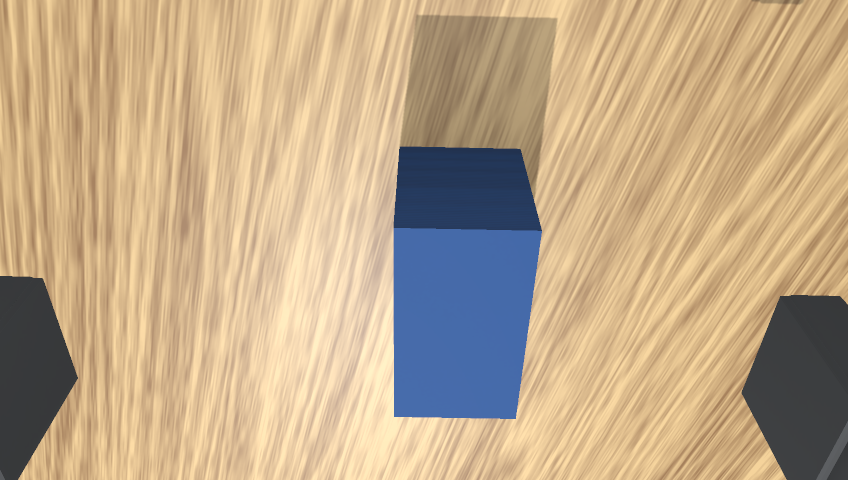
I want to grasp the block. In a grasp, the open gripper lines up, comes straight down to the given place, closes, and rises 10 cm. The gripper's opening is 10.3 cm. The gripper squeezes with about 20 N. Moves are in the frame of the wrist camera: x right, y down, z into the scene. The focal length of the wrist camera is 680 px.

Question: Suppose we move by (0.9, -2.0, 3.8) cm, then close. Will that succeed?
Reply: Yes.

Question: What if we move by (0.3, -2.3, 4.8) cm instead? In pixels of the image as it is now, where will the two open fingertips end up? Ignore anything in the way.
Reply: (196, 194) and (666, 206)

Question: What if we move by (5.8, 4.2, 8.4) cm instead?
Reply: (442, 444) and (819, 452)

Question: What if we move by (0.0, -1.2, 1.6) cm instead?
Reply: (113, 247) and (712, 262)

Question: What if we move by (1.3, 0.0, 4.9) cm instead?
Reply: (242, 300) and (711, 311)

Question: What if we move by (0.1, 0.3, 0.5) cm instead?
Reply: (88, 346) and (749, 361)
